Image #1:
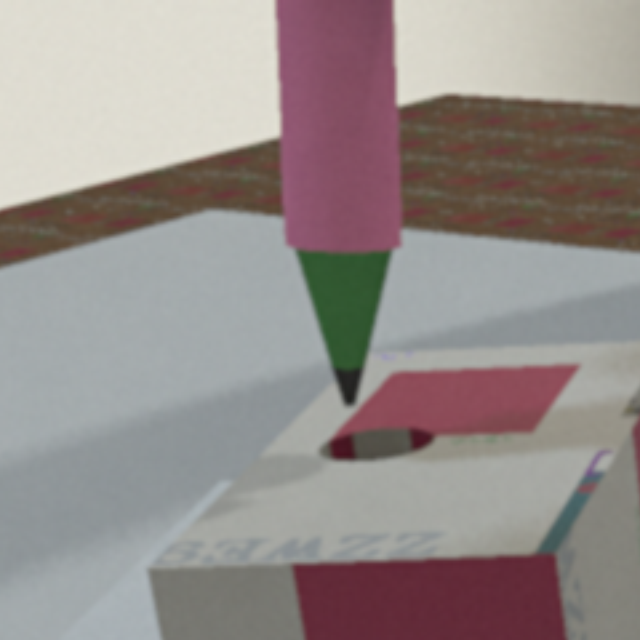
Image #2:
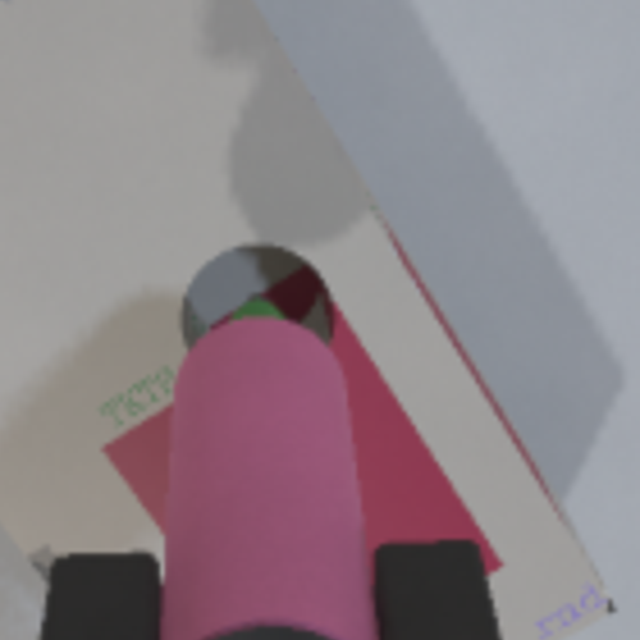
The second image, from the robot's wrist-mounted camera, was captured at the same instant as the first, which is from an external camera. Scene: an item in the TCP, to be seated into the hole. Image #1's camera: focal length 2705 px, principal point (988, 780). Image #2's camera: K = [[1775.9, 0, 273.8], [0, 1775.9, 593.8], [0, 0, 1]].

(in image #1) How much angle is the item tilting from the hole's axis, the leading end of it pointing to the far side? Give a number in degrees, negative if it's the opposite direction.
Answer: -5
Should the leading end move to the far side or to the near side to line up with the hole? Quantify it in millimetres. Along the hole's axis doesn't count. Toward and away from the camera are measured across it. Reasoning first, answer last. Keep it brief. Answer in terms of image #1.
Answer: Image #1: leading end at (349, 405), hole at (376, 444)
Image #2: leading end at (256, 300), hole at (258, 320)
Let g be the gap along the axis, d the offset away from image #1's camera, and s the offset to the right in image #1
s ≈ -3.3 mm
In image #1 it looks 6.6 mm out along the axis: 0.96 g + 0.27 d = 6.6
In image #2 it looks 0.0 mm across the axis (right is positive): 0.71 d - 0.7 s = 0.0
Solving: g = 7.8 mm, d = -3.3 mm
Answer: Far side, 3.3 mm
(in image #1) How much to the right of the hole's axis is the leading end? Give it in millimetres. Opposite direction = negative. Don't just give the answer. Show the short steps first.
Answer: Leading end at (349, 405), hole at (376, 444)
Gap along the axis ≈ 7.8 mm
Pushed straight in, it lands at (357, 452)
Its miss has a component of 20.6 px left
Scale that way ≈ 6.3 px/mm
Offset = 20.6 / 6.3 = 3.3 mm
Answer: -3.3
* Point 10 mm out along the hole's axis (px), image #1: (367, 384)
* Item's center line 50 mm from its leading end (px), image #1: (337, 84)
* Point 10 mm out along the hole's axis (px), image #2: (260, 343)
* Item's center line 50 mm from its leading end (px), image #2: (264, 514)
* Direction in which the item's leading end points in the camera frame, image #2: [-0.02, -0.54, 0.84]
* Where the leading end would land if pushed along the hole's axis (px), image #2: (254, 283)
